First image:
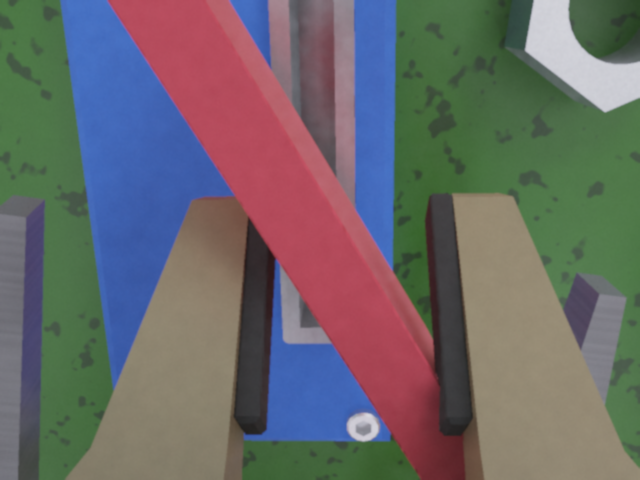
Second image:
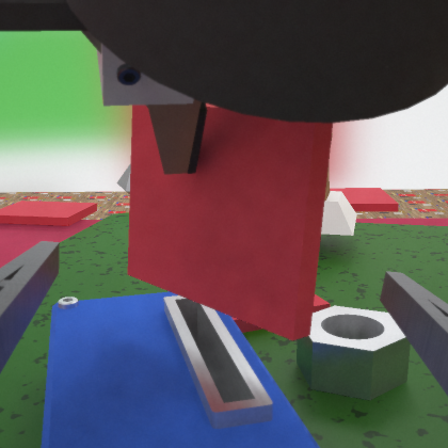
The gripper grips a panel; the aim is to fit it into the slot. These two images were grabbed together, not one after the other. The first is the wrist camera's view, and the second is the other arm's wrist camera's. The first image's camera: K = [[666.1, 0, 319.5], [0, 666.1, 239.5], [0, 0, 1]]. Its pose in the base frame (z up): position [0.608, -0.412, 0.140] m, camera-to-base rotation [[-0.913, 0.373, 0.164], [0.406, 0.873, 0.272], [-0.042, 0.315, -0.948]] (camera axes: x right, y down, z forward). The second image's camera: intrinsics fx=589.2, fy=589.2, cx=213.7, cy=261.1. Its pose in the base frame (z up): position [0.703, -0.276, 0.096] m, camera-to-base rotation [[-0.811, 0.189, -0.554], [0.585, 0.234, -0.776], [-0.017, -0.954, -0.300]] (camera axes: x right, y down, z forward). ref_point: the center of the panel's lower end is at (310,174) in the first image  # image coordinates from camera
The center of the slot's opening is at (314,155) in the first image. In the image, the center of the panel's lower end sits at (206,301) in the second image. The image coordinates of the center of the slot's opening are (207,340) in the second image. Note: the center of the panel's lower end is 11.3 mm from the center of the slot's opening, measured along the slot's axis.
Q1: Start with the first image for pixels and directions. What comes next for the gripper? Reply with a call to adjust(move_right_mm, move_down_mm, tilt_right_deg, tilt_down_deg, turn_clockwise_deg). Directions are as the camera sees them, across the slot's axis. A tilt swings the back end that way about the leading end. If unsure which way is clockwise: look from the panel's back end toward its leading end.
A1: adjust(0.1, -0.7, -5, 3, 30)
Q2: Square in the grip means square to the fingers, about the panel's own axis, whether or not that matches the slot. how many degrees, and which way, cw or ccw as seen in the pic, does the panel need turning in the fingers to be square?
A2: 30° cw
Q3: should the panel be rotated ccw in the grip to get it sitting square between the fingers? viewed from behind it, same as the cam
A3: no
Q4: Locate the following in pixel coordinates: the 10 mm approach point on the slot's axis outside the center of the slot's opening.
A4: (311,167)
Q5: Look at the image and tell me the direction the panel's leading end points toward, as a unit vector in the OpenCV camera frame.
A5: [-0.05, -0.27, 0.96]
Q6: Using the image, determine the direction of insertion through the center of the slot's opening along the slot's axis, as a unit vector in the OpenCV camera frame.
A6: [0.04, -0.32, 0.95]
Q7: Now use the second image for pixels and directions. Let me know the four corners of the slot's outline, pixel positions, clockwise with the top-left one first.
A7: (174,299), (196,297), (255,398), (223,403)
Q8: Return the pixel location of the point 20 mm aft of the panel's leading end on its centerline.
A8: (211,225)
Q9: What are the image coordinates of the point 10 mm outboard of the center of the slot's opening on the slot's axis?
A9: (206,305)
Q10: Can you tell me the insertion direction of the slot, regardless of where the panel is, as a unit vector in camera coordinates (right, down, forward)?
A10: [0.02, 0.95, 0.30]
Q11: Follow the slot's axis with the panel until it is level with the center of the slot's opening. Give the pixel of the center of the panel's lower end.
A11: (207,341)
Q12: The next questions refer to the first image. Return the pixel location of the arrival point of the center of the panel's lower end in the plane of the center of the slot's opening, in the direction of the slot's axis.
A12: (314,159)
